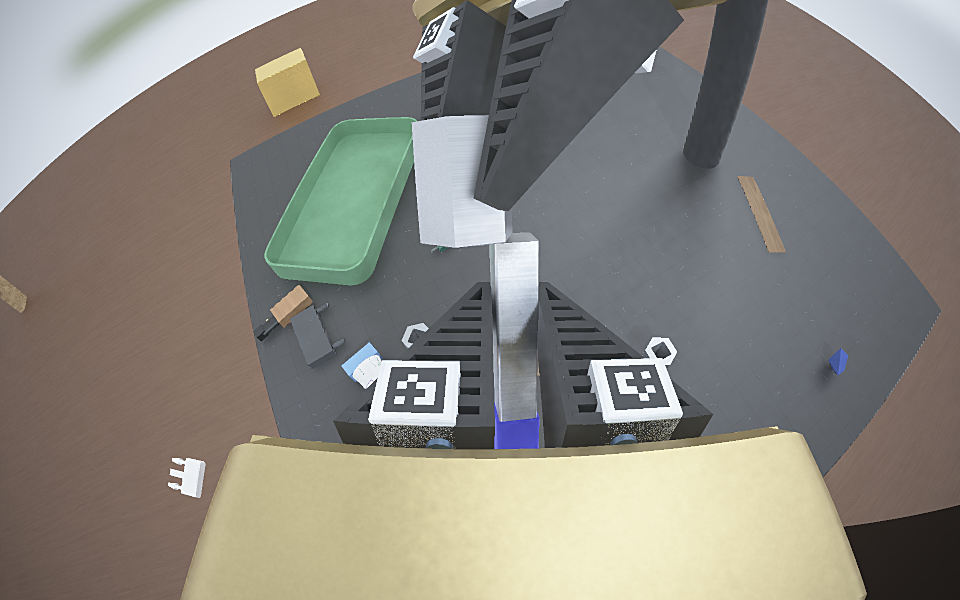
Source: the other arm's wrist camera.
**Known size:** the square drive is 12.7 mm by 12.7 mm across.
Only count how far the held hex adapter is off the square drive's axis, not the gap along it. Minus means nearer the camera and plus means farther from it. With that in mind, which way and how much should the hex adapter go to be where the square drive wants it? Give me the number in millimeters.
+3.7 mm
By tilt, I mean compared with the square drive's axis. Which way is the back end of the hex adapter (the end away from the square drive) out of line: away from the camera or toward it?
Away from the camera
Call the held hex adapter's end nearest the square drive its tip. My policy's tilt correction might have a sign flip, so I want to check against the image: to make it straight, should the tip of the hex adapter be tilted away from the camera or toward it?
The tip should be tilted away from the camera.
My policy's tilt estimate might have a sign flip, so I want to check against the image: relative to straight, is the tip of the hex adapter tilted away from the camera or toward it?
The tip is tilted toward the camera.
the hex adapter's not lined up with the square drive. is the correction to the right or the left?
to the right
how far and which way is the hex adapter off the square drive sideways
12.8 mm left
